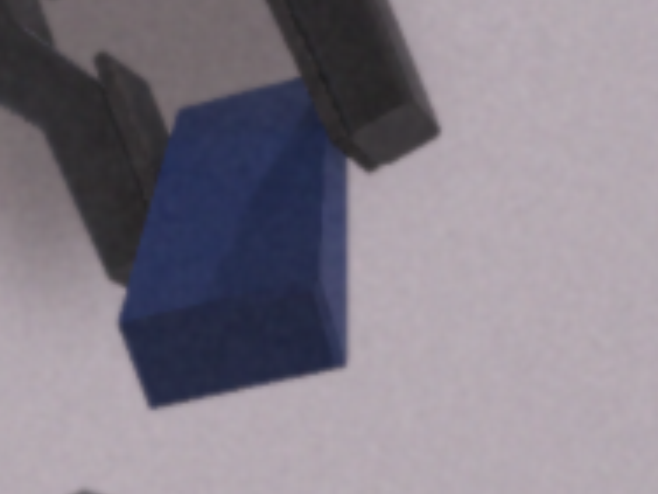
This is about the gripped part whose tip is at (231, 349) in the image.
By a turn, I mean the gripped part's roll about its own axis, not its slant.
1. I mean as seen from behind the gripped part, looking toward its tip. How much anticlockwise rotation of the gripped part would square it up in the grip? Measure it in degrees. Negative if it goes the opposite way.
-16

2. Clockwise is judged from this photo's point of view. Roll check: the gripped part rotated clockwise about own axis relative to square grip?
yes
